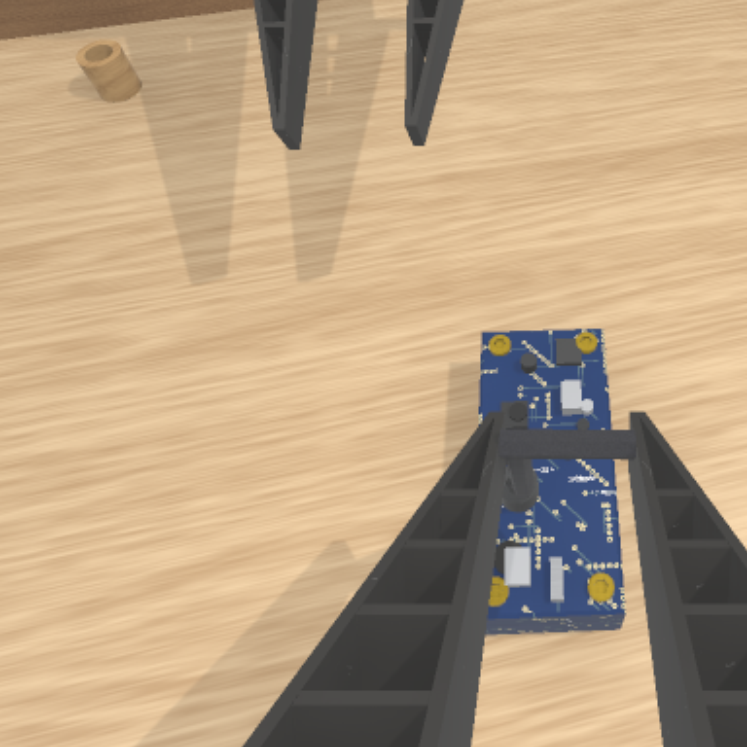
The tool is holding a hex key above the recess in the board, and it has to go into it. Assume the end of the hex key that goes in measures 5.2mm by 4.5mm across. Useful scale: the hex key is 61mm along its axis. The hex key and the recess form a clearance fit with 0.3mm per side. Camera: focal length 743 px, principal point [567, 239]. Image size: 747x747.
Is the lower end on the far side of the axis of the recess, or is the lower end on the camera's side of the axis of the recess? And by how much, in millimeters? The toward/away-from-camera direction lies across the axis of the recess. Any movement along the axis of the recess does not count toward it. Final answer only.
2.2 mm to the camera's side
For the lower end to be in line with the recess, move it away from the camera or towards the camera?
Away
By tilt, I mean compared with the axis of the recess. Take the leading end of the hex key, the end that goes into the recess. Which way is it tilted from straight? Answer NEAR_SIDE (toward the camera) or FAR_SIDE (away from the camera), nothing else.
FAR_SIDE
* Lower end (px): [523, 488]
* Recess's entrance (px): [517, 482]
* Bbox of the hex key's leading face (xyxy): [513, 478, 533, 497]
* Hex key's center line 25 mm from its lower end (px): [520, 472]
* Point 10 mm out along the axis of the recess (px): [515, 467]
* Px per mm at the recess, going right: 4.1
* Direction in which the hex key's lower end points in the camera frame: [-0.03, 0.43, 0.90]
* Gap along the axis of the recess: 1.7 mm
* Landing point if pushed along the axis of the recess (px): [524, 490]
